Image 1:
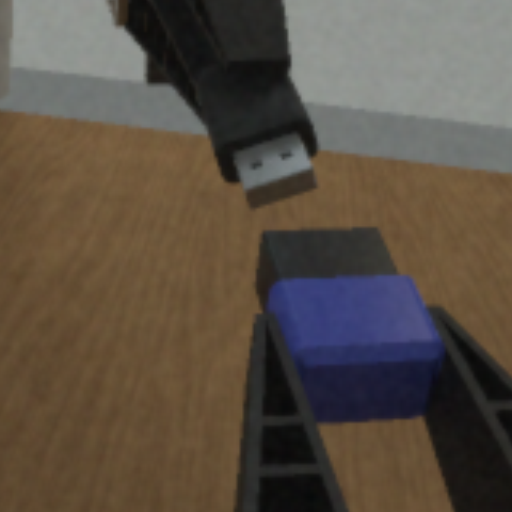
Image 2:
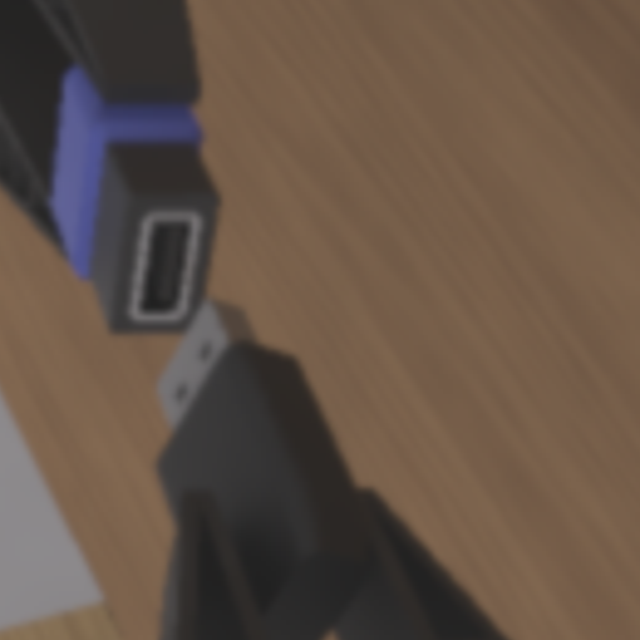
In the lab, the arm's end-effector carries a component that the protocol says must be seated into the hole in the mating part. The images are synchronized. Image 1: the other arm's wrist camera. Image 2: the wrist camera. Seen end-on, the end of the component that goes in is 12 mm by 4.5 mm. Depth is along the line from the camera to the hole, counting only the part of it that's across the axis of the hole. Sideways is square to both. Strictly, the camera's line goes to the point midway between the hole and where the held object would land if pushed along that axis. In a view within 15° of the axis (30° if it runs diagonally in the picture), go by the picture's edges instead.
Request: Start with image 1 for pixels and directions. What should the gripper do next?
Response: Roll the component 19.8° counterclockwise, as seen from its tail end. Move the component 1 mm right and 1 mm to the far side. Then push it straight in.
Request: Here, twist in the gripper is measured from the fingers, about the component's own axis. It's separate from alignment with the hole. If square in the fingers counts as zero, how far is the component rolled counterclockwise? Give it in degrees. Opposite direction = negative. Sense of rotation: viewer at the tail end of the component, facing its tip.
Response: -19.8
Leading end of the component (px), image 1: (281, 189)
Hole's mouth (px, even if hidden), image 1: (316, 257)
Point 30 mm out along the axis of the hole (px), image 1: (277, 157)
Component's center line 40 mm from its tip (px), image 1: (238, 77)
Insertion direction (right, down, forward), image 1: [0.00, 0.47, -0.88]
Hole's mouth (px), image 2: (165, 267)
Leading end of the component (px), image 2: (199, 347)
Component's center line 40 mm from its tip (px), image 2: (299, 602)
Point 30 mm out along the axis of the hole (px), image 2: (229, 425)
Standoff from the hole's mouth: 19 mm
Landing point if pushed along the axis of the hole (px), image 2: (161, 254)
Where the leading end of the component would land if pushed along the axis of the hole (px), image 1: (305, 254)
